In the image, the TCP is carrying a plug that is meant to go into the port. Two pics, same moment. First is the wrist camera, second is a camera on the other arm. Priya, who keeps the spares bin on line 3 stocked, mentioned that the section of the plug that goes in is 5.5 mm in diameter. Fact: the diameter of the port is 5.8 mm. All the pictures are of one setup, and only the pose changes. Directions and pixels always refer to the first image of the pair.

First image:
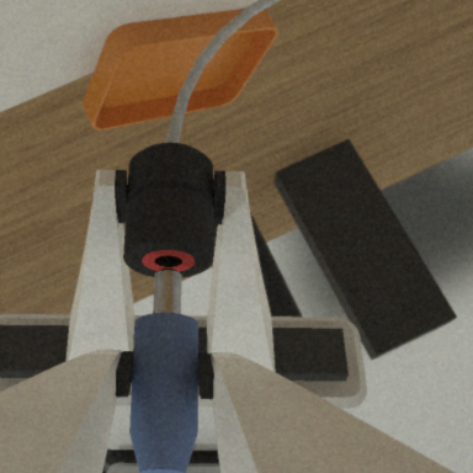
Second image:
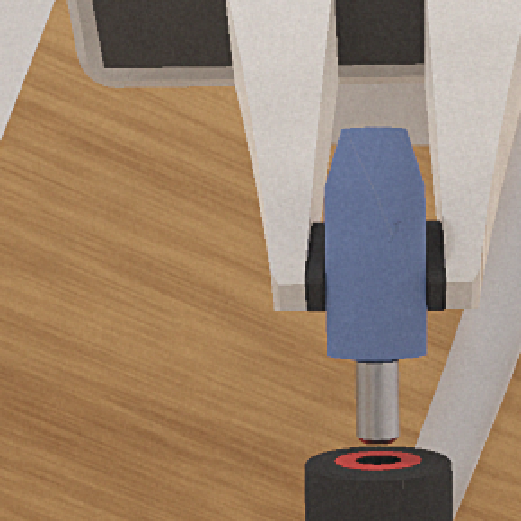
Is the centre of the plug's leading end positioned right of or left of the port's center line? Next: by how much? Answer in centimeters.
0.0 cm

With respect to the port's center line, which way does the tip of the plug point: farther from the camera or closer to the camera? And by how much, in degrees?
0 degrees

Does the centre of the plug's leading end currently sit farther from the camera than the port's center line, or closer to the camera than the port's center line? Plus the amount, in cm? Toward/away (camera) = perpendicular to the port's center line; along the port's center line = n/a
0.0 cm

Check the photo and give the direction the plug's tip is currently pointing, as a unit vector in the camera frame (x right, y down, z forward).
[0.02, -0.86, 0.50]

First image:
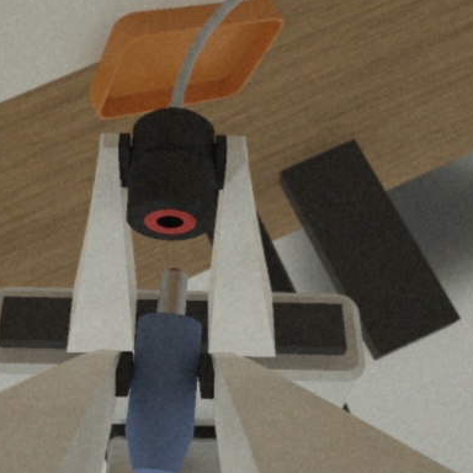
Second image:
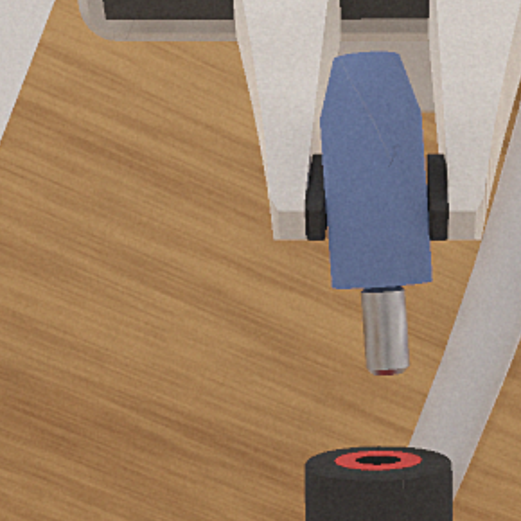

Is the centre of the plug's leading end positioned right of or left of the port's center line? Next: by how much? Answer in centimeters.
0.1 cm right

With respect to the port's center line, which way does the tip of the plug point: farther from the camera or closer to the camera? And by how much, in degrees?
0 degrees

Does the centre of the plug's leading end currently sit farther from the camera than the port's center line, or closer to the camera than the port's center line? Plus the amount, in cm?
0.1 cm farther

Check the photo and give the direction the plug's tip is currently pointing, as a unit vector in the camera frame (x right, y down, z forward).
[0.09, -0.86, 0.50]

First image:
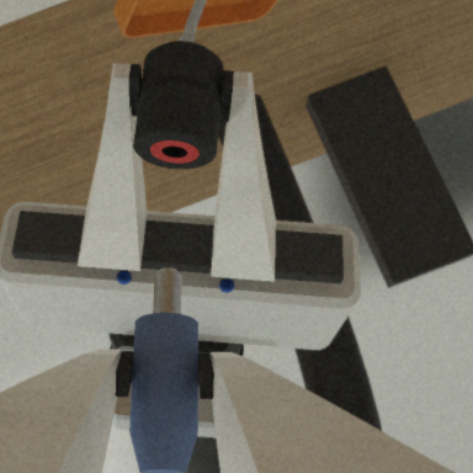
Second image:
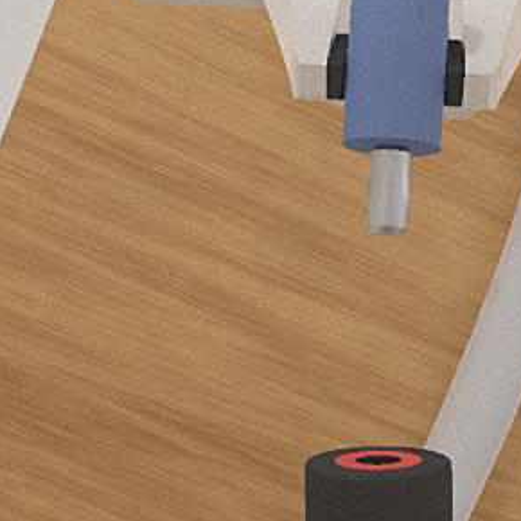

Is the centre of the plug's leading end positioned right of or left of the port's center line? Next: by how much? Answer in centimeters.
0.1 cm right

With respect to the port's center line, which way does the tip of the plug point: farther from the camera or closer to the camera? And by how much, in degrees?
7 degrees farther

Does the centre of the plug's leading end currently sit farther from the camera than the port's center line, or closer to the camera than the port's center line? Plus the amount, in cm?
0.2 cm closer

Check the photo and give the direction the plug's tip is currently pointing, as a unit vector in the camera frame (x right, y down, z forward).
[0.02, -0.86, 0.50]
